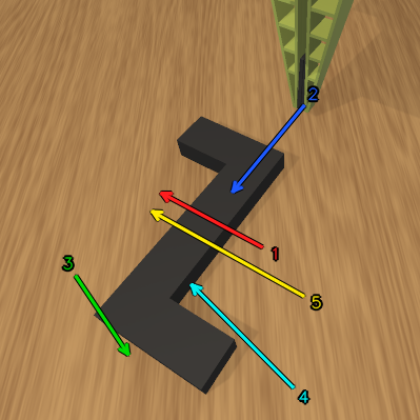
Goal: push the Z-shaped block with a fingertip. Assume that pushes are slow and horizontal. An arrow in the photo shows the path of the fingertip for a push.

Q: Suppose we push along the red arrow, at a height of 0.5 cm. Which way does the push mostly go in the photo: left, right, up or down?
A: left

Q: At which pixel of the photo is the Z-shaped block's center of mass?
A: (203, 230)

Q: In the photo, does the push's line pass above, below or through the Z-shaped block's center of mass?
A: Above it

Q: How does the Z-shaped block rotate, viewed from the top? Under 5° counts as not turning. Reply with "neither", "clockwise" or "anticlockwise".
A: anticlockwise
